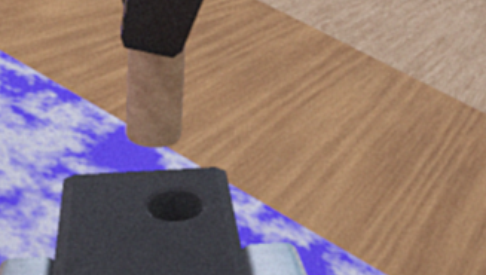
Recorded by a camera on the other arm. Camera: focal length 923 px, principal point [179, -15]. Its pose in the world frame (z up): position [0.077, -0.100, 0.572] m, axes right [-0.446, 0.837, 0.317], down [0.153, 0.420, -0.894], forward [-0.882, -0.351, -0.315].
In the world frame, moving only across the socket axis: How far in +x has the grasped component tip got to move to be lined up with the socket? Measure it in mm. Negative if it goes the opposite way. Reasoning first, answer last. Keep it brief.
Move right ≈ 2.4 mm, along [-0.47, 0.81, 0.34]
Move away from the camera ≈ 0.2 mm, along [-0.87, -0.50, -0.01]
x: 2.4 × -0.47 + 0.2 × -0.87 = -1.3 mm
So: -1.3
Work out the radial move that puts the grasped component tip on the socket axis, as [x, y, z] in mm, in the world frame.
[-1.3, 1.8, 0.8]
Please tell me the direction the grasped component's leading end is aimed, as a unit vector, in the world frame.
[-0.09, 0.27, -0.96]
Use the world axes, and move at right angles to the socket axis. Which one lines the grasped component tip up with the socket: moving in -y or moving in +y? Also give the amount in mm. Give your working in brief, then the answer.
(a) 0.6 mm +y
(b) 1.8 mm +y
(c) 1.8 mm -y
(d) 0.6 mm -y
Move right ≈ 2.4 mm, along [-0.47, 0.81, 0.34]
Move away from the camera ≈ 0.2 mm, along [-0.87, -0.50, -0.01]
y: 2.4 × 0.81 + 0.2 × -0.5 = 1.8 mm
So: b
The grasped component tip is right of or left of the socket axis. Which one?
left
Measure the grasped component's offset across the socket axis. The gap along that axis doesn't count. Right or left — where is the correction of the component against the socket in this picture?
Right
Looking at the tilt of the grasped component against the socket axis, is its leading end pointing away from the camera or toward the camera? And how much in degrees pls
toward, 3°
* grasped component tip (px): [153, 135]
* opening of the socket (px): [175, 203]
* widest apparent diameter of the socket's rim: 57 px
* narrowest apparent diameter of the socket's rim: 31 px
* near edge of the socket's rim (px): [176, 219]
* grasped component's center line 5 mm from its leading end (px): [155, 98]
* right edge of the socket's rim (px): [203, 202]
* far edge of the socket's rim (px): [174, 188]
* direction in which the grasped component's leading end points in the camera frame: [-0.04, 0.96, 0.29]
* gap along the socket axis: 9.9 mm
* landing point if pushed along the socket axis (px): [156, 205]
